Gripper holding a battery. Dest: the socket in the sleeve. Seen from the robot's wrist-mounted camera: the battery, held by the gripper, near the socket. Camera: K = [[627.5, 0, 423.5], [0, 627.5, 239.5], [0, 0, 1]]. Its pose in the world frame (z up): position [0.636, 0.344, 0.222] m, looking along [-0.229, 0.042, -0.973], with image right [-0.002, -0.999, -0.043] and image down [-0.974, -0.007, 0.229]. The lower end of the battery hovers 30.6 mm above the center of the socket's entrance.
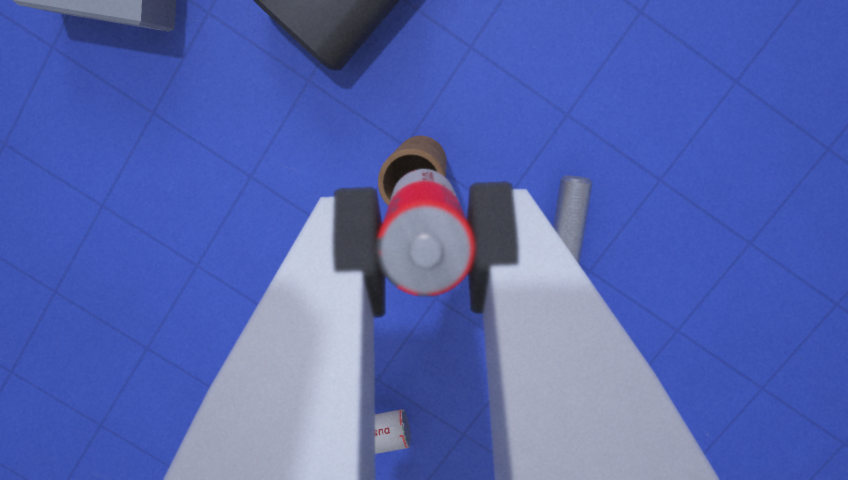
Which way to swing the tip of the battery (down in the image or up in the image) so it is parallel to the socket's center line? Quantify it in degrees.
Up, 1°
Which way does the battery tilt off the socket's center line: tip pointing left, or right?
Left
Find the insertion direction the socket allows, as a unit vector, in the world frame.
[0.00, 0.00, -1.00]
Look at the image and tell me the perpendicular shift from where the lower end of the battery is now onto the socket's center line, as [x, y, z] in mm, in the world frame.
[-0.3, 4.7, 0.0]
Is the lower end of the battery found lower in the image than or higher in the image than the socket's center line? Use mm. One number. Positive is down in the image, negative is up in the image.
-0.3
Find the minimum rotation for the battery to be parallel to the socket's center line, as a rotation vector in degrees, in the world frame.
[-3, -1, 0]
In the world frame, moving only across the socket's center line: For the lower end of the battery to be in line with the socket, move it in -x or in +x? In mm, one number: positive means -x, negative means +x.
0.3
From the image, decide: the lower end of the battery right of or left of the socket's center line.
Right
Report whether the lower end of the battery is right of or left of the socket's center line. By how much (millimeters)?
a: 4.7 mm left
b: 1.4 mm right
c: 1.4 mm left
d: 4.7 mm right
d
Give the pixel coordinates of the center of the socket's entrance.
(411, 182)
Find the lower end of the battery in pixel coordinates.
(423, 201)
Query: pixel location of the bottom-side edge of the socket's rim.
(411, 210)
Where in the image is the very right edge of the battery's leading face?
(455, 201)
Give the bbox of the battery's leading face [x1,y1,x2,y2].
[391, 169, 455, 232]
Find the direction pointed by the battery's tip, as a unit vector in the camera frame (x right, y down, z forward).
[-0.01, -0.20, 0.98]
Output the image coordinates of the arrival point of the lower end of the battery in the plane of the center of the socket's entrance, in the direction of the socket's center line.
(428, 182)
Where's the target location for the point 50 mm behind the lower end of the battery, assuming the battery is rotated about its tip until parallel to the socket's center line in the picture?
(408, 258)
